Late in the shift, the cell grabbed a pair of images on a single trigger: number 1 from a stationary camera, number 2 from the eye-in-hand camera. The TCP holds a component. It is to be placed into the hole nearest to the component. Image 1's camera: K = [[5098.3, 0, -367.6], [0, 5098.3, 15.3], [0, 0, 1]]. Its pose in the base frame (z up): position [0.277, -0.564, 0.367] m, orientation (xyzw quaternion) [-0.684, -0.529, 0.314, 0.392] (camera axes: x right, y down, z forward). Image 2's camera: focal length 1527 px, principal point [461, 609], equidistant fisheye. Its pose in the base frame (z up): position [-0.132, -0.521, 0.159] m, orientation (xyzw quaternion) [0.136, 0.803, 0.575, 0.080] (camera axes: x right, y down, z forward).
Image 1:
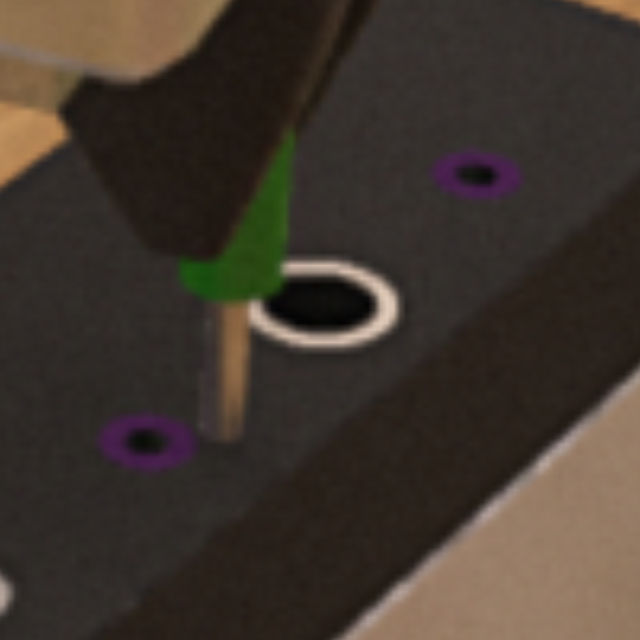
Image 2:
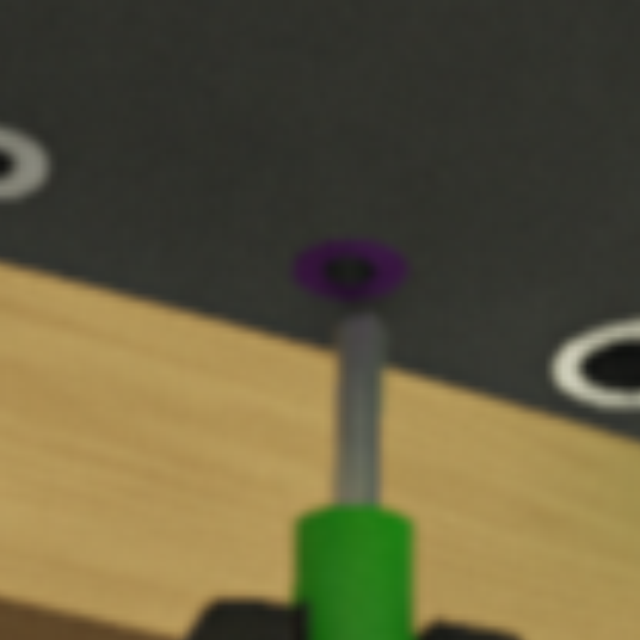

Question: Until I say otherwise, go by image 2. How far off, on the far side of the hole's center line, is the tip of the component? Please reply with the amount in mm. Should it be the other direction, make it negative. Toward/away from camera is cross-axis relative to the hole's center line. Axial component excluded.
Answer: 6.8
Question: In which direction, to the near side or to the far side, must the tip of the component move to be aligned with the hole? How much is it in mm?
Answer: Near side, 6.8 mm
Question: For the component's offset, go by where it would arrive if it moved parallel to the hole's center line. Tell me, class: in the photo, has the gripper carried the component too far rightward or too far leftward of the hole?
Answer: It has carried it too far rightward.
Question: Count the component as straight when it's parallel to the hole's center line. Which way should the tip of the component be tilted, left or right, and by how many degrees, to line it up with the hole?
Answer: Left, 2 degrees
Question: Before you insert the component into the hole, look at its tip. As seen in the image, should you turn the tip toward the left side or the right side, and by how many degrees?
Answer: The left side, 2 degrees
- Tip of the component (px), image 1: [221, 434]
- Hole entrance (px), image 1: [147, 442]
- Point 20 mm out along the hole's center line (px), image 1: [155, 260]
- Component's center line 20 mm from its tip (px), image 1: [232, 256]
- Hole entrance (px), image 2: [349, 270]
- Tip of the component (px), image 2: [360, 322]
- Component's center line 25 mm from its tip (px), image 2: [352, 613]
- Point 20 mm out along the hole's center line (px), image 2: [349, 505]
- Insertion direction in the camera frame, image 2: [-0.03, -0.94, 0.33]
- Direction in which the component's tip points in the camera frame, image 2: [0.00, -0.95, 0.32]
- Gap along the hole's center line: 0.8 mm
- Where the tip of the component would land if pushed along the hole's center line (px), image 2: [360, 313]
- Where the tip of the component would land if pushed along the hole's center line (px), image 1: [220, 441]
